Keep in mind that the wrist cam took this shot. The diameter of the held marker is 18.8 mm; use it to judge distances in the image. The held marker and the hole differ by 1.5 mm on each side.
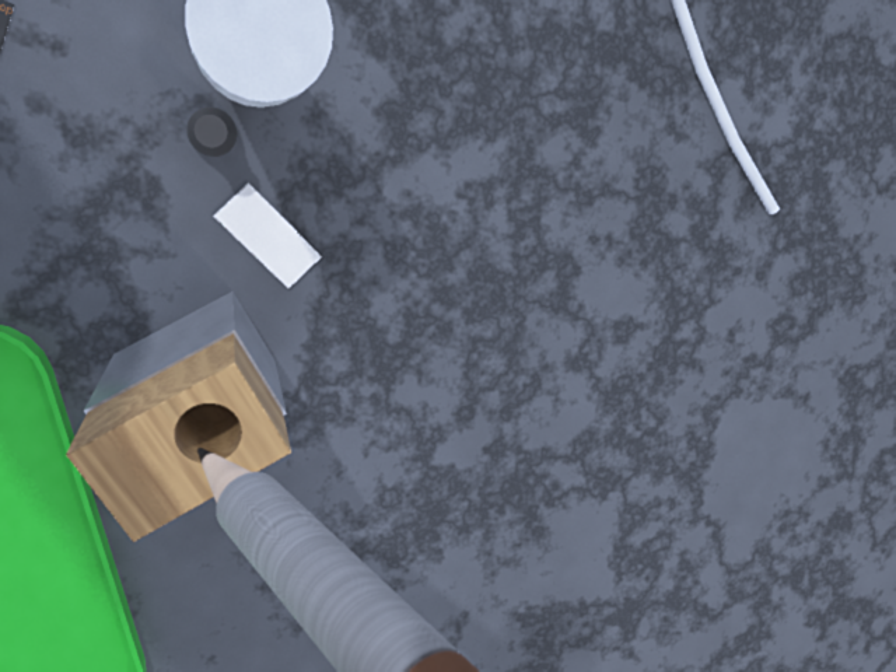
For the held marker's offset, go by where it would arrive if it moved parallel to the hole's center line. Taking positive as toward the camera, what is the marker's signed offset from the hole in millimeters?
-2.9 mm

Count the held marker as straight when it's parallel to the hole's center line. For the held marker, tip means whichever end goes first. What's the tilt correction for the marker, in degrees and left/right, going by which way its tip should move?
19° right

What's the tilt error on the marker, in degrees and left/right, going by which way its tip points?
19° left

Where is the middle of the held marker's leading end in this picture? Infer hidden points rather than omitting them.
(199, 450)

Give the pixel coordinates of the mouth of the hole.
(208, 433)

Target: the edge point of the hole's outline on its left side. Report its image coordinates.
(174, 432)

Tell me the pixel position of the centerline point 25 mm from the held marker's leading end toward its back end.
(225, 478)

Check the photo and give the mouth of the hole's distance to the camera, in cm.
26.1 cm

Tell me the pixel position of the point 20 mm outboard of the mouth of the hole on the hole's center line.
(207, 457)

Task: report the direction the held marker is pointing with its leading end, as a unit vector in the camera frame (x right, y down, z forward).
[-0.58, -0.22, 0.79]

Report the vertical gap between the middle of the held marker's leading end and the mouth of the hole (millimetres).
7.6 mm

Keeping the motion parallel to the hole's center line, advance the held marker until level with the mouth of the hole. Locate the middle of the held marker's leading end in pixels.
(200, 441)

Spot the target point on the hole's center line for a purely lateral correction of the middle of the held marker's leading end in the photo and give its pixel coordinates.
(207, 442)

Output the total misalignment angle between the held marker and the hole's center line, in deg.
19°
